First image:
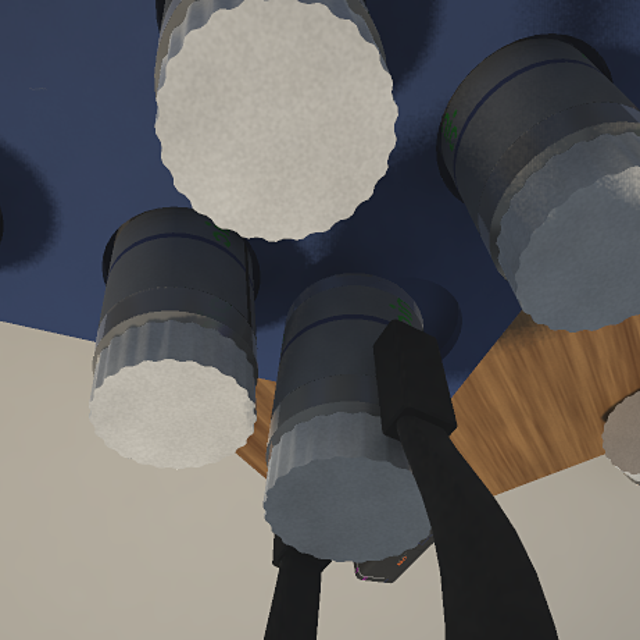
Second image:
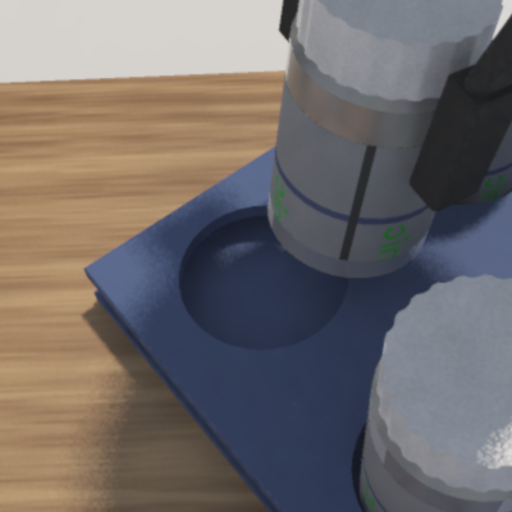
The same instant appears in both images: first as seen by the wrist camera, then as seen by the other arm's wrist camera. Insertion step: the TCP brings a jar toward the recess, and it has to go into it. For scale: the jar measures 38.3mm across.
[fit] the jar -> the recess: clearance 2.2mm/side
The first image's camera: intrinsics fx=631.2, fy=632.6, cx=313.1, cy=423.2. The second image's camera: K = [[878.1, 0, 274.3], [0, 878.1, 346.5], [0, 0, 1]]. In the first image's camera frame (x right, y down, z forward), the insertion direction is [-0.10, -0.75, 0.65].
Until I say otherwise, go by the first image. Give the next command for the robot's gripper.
Swing the jar's tail end 8° right and 6° away from the camera, pivoting on its leading end. Shift the jar 11.2 mm right and 18.4 mm away from the camera. Then slide it straight in.
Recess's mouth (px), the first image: [394, 334]
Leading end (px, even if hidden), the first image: [353, 329]
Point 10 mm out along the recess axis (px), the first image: [400, 356]
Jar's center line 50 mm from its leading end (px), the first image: [350, 463]
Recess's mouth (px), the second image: [263, 274]
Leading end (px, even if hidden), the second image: [346, 220]
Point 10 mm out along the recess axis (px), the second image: [261, 252]
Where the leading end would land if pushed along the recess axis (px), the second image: [344, 251]
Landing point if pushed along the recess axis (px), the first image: [347, 298]
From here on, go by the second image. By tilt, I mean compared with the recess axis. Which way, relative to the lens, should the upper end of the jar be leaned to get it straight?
Toward the lens
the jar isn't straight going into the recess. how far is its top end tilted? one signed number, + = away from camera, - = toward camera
+6°
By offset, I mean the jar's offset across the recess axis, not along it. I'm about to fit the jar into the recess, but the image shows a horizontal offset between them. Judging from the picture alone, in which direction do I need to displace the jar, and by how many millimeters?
Left, 20.6 mm.
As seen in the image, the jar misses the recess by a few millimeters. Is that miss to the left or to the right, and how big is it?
To the right, 20.6 mm
